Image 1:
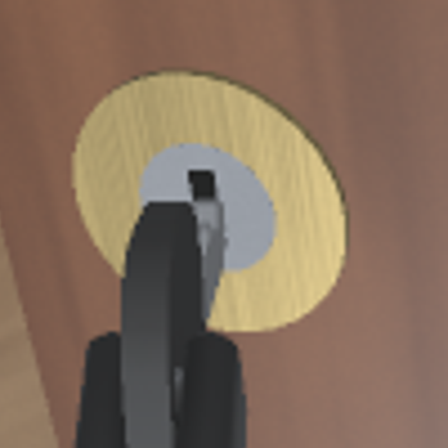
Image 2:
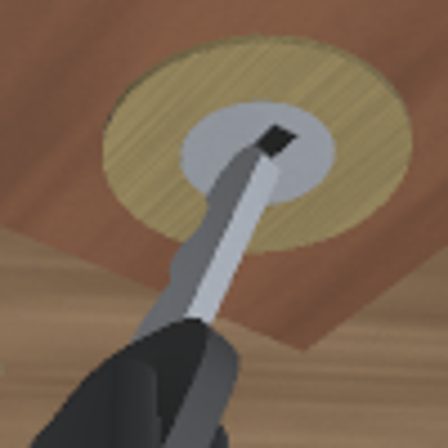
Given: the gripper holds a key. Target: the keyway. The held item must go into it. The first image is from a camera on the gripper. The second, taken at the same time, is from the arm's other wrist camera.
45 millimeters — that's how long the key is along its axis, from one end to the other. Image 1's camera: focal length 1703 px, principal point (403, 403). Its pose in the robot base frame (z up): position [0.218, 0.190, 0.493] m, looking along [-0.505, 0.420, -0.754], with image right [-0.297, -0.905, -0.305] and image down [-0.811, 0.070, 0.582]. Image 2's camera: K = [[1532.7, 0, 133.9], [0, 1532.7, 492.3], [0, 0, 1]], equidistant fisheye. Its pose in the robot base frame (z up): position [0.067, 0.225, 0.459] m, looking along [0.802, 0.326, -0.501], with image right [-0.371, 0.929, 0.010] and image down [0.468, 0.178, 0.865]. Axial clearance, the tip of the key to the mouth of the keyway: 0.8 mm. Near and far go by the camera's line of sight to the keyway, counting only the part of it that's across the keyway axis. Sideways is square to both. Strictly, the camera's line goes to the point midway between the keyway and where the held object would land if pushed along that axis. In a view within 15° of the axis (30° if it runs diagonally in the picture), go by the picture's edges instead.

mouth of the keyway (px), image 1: (207, 209)
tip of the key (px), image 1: (212, 217)
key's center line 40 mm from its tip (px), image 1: (157, 390)
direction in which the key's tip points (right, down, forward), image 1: [0.00, -0.42, 0.91]
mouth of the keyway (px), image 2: (257, 155)
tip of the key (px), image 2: (253, 155)
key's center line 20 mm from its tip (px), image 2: (175, 319)
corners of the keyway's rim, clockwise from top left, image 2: (217, 175), (275, 123), (299, 135), (241, 186)
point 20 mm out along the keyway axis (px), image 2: (271, 334)
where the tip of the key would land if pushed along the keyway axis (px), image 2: (253, 149)
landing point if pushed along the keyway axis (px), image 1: (215, 213)
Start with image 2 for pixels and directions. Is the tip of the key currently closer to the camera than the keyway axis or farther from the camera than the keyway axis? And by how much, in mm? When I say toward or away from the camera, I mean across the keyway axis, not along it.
closer, 0.8 mm
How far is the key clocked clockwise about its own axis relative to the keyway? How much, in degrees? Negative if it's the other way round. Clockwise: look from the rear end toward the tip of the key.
3
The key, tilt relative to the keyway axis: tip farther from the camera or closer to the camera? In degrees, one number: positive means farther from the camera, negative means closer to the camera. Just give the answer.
4
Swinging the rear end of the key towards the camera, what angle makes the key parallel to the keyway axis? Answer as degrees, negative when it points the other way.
-4
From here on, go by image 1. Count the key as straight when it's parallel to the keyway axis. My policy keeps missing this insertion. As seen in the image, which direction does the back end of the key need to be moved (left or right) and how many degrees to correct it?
Left, 6 degrees
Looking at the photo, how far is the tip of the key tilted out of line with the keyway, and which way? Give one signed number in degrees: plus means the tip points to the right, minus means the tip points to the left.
-6°
